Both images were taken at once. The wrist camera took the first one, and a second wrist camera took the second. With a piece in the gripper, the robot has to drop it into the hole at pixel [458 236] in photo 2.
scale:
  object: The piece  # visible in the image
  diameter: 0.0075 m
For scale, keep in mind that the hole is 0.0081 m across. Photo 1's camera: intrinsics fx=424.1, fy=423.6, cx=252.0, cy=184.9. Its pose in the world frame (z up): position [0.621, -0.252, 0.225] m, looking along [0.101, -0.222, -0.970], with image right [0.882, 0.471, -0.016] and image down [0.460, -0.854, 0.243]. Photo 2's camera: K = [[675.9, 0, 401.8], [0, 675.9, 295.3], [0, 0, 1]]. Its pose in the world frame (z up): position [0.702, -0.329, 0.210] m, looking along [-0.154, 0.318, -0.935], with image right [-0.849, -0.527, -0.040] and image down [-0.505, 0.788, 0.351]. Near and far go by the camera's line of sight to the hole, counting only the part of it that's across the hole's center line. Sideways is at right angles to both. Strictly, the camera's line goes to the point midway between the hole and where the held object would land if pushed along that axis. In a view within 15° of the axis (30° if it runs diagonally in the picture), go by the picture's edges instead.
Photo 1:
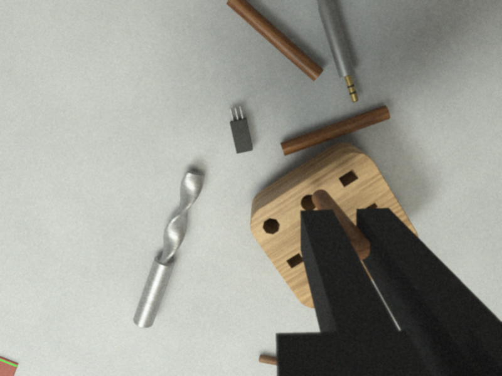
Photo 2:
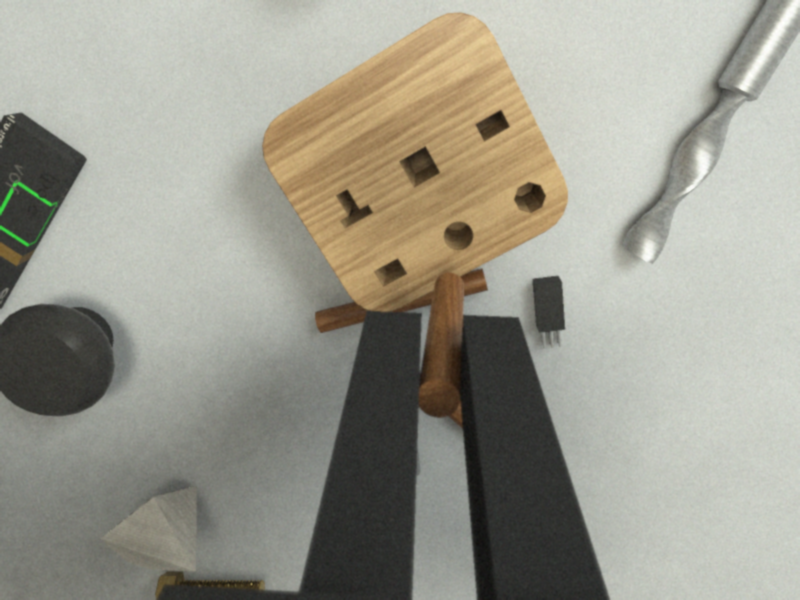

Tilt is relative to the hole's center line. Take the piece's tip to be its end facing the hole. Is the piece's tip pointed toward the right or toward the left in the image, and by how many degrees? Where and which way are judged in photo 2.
Toward the right, 3°
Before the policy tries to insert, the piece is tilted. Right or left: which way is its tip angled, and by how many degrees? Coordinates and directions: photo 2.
Right, 3 degrees
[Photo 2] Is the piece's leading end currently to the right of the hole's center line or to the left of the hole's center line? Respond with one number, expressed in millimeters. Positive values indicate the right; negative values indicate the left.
-3.8
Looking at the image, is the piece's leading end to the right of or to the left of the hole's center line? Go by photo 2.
left
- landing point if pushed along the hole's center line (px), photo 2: (447, 262)
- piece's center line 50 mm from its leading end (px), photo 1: (352, 240)
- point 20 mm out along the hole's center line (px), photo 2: (461, 257)
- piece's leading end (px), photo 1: (320, 197)
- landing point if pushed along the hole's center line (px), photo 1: (314, 186)
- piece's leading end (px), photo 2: (449, 286)
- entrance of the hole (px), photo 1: (309, 202)
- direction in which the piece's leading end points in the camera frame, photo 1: [-0.04, -0.24, 0.97]
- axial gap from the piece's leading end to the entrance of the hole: 19.4 mm
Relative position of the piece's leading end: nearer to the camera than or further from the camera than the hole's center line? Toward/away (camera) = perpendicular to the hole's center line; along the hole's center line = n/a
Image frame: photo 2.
further
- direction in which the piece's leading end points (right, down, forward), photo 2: [0.10, -0.35, 0.93]
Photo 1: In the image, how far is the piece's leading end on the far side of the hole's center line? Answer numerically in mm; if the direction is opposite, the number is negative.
-6.1
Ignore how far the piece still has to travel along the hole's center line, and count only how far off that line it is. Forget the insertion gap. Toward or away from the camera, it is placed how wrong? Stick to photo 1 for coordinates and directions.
Too much toward the camera
